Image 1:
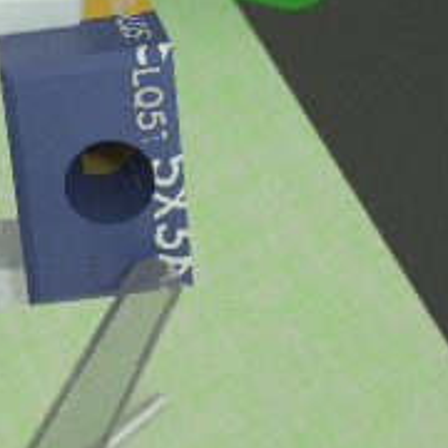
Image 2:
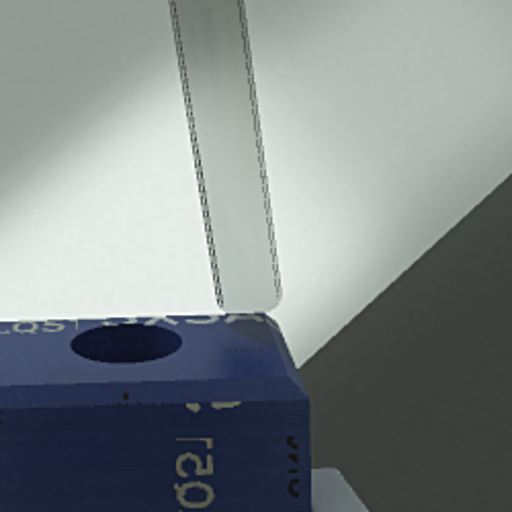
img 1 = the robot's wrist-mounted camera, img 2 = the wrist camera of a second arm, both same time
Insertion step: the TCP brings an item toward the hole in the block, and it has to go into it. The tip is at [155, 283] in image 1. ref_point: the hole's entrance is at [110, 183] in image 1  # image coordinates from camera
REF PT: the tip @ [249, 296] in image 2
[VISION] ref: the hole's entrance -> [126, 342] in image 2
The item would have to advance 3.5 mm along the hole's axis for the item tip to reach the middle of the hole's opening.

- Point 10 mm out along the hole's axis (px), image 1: [118, 211]
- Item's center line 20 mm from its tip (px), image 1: [127, 336]
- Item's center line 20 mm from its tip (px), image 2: [228, 153]
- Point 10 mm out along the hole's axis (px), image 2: [122, 260]
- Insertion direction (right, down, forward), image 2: [0.06, 0.98, 0.17]
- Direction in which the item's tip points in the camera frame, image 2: [0.20, 0.87, 0.45]
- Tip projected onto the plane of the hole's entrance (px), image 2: [249, 324]
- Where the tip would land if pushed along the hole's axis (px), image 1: [152, 272]
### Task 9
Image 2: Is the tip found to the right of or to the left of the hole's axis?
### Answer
Right
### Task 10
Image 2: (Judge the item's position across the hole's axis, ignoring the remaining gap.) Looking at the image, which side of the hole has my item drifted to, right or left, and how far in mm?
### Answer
Right, 14.6 mm
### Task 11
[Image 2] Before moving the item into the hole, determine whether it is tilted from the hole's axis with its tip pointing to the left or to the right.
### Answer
Right
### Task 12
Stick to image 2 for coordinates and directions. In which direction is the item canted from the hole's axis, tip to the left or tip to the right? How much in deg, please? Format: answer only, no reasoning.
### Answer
6° right
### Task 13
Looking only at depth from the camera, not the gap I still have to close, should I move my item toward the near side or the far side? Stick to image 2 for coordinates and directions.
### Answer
Toward the near side.
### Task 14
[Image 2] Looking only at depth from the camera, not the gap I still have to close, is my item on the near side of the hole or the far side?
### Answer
It's on the far side.
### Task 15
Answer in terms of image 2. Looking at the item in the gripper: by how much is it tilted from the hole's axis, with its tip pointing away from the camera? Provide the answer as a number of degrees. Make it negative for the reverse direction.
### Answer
+18
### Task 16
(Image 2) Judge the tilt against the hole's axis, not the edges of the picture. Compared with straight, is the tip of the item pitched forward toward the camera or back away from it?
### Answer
The tip is pitched back away from the camera.
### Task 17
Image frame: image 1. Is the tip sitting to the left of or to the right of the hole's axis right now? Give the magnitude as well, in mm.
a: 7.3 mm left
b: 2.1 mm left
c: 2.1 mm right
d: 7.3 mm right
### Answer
c
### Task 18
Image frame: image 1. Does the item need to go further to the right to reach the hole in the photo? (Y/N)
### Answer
N
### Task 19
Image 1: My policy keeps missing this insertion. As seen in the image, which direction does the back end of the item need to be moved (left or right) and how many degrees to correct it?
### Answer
Right, 16 degrees
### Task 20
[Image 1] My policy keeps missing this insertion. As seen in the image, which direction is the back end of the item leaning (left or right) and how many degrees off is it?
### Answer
Left, 16 degrees
